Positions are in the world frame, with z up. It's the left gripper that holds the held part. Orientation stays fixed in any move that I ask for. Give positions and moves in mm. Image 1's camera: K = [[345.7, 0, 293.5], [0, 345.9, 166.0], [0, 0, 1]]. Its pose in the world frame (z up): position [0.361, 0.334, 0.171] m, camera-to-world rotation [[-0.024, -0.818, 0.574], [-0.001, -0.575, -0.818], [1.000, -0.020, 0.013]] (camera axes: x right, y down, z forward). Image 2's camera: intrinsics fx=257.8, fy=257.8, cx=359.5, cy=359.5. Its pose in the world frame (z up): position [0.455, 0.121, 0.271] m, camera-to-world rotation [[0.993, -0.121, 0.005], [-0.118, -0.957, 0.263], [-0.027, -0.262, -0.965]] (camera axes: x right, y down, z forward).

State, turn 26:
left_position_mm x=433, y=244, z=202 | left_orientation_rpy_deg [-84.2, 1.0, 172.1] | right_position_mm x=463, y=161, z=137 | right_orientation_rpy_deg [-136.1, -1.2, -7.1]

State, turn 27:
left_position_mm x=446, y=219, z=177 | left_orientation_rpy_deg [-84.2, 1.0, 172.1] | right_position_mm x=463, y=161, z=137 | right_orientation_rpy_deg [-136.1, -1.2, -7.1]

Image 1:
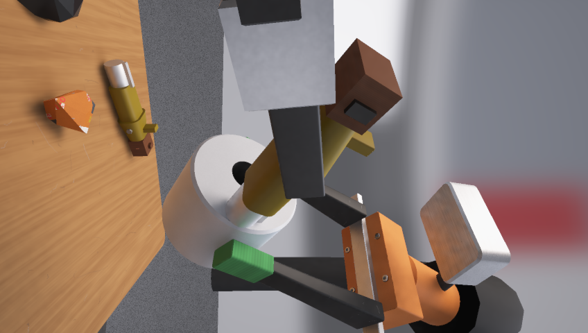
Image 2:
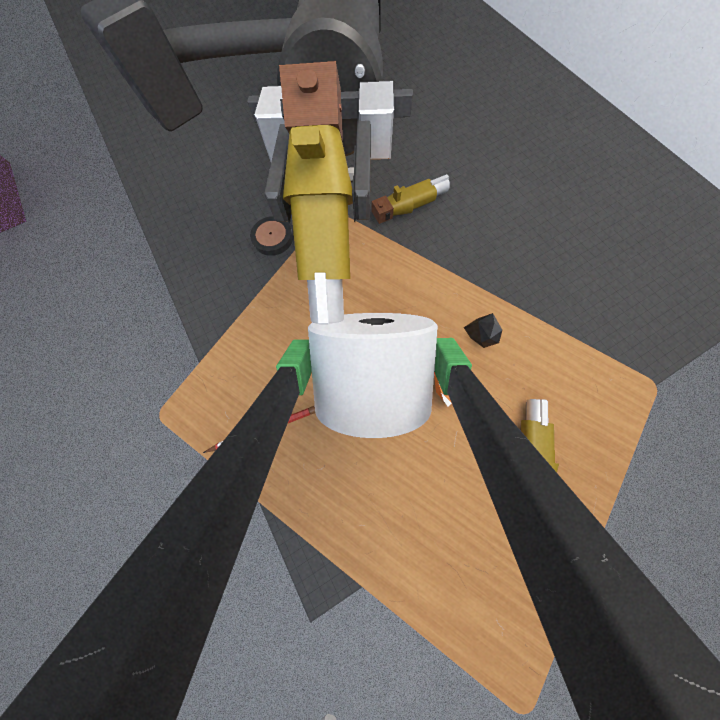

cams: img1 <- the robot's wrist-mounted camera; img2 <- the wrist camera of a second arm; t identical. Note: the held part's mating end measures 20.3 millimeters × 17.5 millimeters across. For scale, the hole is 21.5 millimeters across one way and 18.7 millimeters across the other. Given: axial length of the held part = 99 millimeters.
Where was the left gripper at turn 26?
x=433, y=244, z=202
